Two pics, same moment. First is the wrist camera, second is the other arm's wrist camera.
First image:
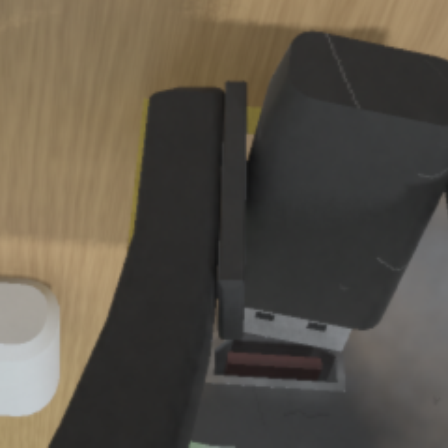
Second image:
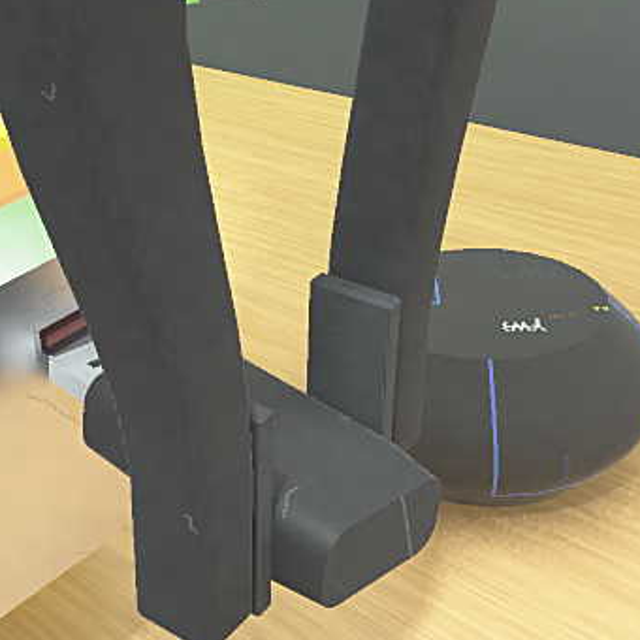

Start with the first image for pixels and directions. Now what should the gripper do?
Tilt the grasped connector's tail end 2 deg left and 7 deg toward the camera, pivoting on its tip. Twist it 6 deg counterclockwise, as seen from its tail end. Move the grasped connector 3.6 mm toward the camera. Then push it straight in.
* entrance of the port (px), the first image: [275, 357]
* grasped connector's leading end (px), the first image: [284, 323]
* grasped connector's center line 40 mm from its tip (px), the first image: [370, 98]
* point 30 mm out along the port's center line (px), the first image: [315, 227]
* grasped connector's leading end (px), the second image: [94, 356]
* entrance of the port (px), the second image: [86, 324]
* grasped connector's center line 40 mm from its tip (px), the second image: [359, 526]
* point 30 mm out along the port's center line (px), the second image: [286, 404]
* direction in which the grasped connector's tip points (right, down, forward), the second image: [-0.62, -0.35, 0.70]
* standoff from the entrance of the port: 1.6 mm
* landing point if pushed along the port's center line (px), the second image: [85, 352]
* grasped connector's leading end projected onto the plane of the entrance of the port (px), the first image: [282, 329]
